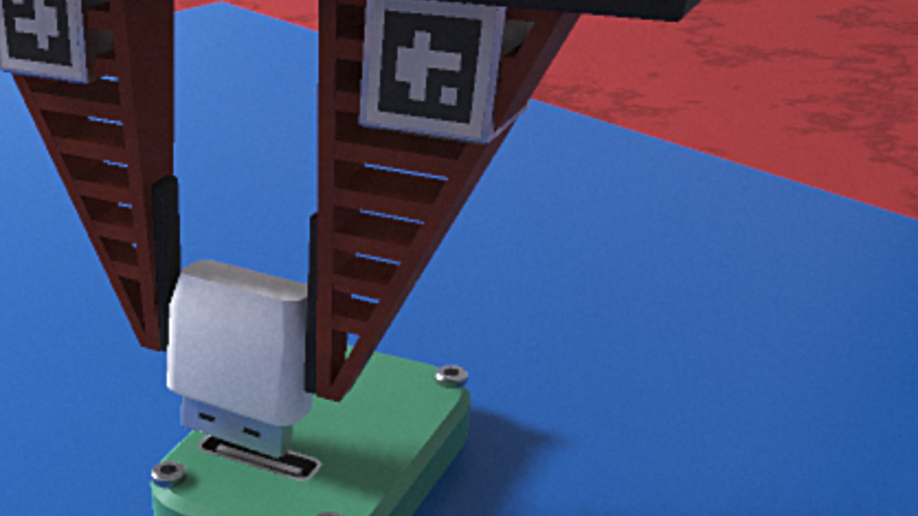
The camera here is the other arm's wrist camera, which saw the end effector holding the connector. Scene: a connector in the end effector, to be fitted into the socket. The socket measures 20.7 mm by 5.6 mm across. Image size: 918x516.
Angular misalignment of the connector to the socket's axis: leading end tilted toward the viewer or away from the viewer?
toward
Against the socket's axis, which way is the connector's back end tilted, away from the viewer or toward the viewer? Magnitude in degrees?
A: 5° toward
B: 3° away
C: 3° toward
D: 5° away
D
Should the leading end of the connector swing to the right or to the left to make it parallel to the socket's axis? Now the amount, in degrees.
6° right
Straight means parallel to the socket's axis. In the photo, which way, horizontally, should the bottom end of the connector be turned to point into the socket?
Right
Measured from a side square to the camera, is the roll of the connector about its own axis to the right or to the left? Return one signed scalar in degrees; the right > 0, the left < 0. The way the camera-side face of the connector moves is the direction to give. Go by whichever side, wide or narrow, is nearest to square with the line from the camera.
-28
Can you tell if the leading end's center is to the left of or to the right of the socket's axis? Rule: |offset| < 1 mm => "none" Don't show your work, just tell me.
left
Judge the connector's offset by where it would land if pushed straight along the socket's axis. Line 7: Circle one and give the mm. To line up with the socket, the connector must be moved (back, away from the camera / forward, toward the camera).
Forward, toward the camera, 2 mm
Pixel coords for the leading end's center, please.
(234, 436)
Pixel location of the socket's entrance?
(258, 454)
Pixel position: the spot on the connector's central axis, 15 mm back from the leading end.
(241, 357)
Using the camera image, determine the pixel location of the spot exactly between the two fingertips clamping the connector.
(241, 367)
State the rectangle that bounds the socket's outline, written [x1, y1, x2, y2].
[201, 434, 316, 477]
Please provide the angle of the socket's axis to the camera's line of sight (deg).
55
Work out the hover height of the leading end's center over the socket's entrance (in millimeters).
3
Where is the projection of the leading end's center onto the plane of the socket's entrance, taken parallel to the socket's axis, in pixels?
(235, 448)
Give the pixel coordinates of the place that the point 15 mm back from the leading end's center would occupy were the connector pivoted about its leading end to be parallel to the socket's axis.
(231, 361)
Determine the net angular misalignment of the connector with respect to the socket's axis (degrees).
8
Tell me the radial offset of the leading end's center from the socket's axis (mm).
4
